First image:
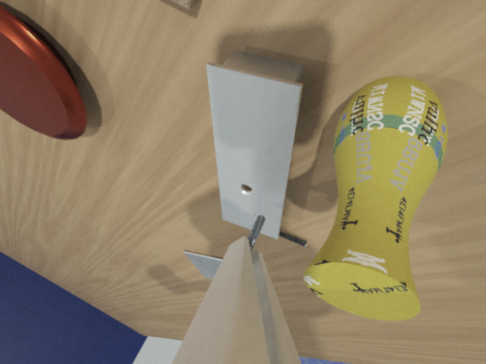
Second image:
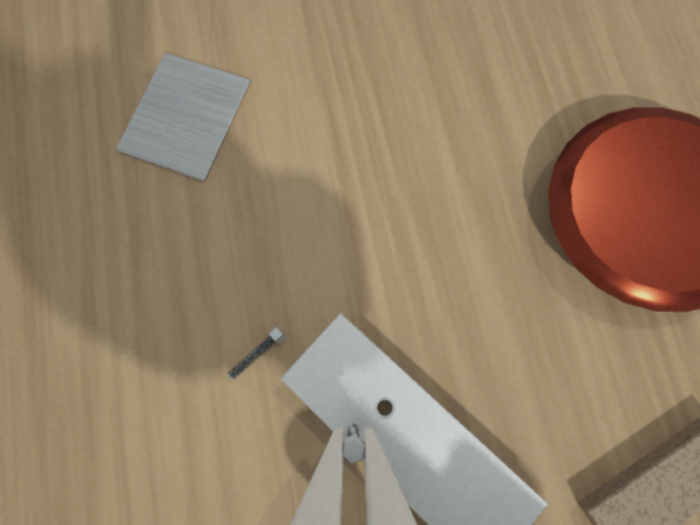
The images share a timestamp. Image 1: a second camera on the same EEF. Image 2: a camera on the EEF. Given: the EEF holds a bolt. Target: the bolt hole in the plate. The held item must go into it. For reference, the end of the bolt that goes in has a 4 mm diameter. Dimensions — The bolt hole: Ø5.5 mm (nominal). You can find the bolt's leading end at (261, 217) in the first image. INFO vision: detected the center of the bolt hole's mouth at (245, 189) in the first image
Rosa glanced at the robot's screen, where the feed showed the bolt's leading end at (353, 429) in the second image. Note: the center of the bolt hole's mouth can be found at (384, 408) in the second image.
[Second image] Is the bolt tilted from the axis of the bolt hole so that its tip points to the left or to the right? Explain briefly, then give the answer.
Tip at (353, 429)
20 mm back along its center line: (353, 445)
If it were straight, that would be at (349, 440)
The difference has a component of 3.9 px to the right
At about 3.49 px/mm, that's 3.9 / 3.49 = 1.1 mm
Its rear end leans asin(1.1 / 20) = 3° that way, so its tip points to the left
Final answer: Left

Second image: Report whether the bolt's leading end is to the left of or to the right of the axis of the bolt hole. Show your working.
Tip at (353, 429), bolt hole at (384, 408)
Gap along the axis ≈ 8.8 mm
Pushed straight in, it lands at (355, 425)
Its miss has a component of 30.0 px to the left
Scale that way ≈ 2.88 px/mm
Offset = 30.0 / 2.88 = 10.4 mm
Final answer: Left

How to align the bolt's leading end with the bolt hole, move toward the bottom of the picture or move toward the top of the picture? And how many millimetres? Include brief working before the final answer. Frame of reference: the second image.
Tip at (353, 429), bolt hole at (384, 408)
Gap along the axis ≈ 8.8 mm
Pushed straight in, it lands at (355, 425)
Its miss has a component of 17.6 px toward the bottom of the picture
Scale that way ≈ 3.02 px/mm
Offset = 17.6 / 3.02 = 5.8 mm
Final answer: 5.8 mm up
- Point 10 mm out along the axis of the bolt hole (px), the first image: (236, 206)
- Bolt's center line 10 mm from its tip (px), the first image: (253, 235)
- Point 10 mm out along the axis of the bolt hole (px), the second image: (385, 411)
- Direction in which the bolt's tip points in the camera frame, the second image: [0.00, 0.14, 0.99]
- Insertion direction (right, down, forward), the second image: [0.06, 0.21, 0.98]
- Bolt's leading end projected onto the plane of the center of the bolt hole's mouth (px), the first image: (268, 202)

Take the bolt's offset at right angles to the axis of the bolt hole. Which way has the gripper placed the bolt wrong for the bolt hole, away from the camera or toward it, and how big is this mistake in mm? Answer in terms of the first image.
Away from the camera, 1.0 mm.

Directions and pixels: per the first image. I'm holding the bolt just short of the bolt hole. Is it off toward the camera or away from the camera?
It's off away from the camera.
